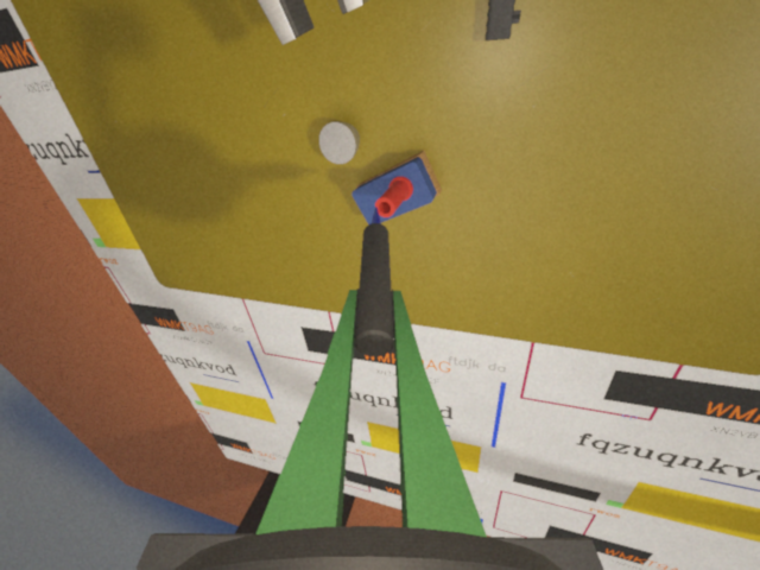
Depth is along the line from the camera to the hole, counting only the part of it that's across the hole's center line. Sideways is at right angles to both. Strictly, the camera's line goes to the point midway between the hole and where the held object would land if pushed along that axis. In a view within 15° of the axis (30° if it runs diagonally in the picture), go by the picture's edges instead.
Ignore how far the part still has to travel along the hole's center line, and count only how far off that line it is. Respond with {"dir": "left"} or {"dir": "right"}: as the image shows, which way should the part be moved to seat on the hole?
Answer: {"dir": "right"}
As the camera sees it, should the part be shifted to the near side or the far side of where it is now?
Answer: the far side
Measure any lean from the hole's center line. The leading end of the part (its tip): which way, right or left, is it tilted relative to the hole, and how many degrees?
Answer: Left, 17°
